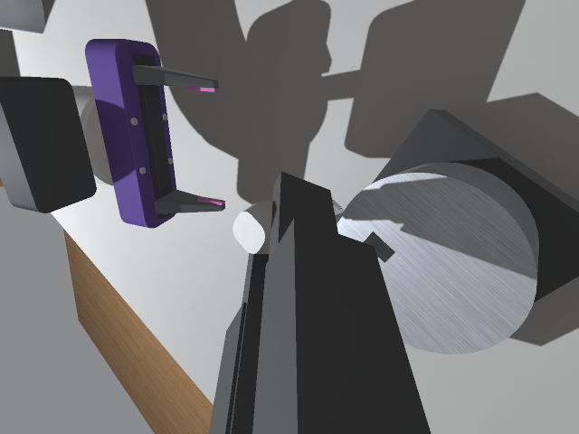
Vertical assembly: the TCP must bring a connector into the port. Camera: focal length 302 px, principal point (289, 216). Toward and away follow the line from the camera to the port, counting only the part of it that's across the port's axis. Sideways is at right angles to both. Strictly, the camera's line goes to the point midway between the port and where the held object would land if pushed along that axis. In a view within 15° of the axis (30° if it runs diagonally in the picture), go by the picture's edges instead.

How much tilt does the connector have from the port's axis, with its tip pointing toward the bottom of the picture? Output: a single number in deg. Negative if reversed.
2

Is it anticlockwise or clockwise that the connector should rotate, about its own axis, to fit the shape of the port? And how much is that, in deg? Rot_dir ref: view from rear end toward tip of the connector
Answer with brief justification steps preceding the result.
Across its tip, its midline runs from (323, 199) to (342, 216)
Matched to the port, that would run from (323, 199) to (342, 217)
So it's rolled about 1° anticlockwise
Final answer: Clockwise, 1°

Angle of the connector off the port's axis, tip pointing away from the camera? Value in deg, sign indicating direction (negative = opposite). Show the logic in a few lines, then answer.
Tip at (332, 208)
50 mm back along its center line: (255, 230)
If it were straight, that would be at (248, 242)
The difference has a component of 10.8 px nearer to the camera
At about 2.14 px/mm, that's 10.8 / 2.14 = 5.0 mm
Its rear end leans asin(5.0 / 50) = 6° that way, so its tip points further from the camera
Final answer: 6

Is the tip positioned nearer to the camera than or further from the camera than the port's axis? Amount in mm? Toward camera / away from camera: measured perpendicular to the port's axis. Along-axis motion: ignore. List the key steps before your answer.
Tip at (332, 208), port at (378, 247)
Gap along the axis ≈ 3.4 mm
Pushed straight in, it lands at (336, 206)
Its miss has a component of 15.3 px further from the camera
Scale that way ≈ 2.01 px/mm
Offset = 15.3 / 2.01 = 7.6 mm
Final answer: Further, 7.6 mm
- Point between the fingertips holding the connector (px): (289, 209)
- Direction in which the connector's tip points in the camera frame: [0.58, -0.16, 0.80]
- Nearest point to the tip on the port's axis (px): (375, 249)
